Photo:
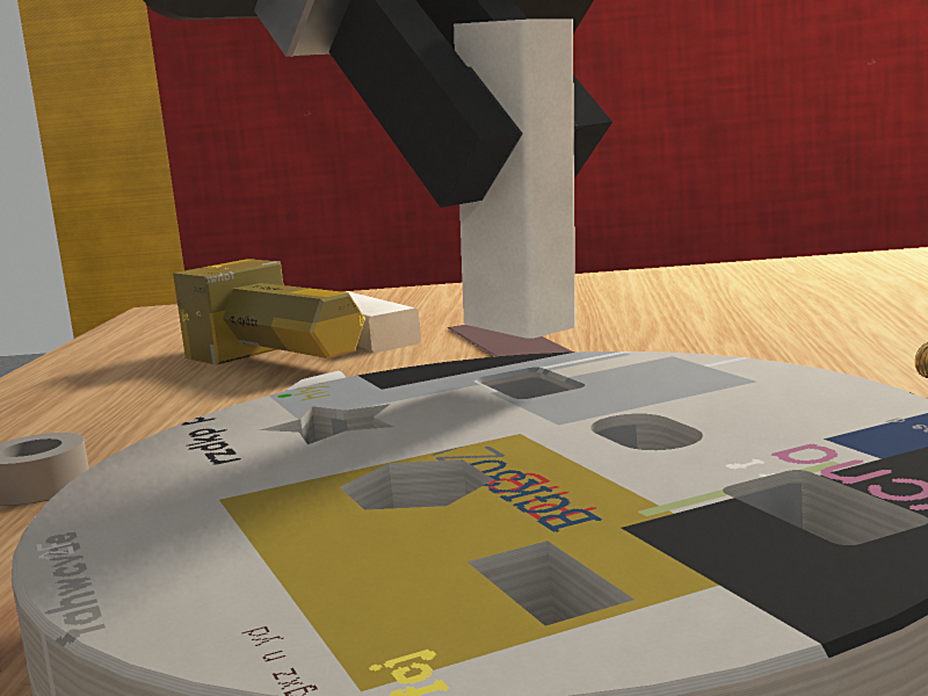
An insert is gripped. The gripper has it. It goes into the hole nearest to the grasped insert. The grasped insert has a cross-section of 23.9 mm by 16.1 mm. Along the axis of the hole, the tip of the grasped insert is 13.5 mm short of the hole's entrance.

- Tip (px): x=518, y=325
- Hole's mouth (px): x=529, y=382
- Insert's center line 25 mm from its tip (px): x=516, y=220
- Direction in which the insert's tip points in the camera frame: [0.03, 0.97, 0.25]
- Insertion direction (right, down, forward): [0.09, 0.97, 0.22]
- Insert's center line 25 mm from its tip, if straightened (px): x=510, y=220
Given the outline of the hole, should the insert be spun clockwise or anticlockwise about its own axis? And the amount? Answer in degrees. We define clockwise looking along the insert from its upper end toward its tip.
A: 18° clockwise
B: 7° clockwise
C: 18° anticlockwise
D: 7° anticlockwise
A
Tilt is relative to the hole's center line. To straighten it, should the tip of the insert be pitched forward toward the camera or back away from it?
The tip should be pitched forward toward the camera.
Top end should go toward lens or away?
away
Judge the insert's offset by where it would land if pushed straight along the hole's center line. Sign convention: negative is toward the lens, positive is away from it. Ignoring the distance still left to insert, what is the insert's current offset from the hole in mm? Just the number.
2.7
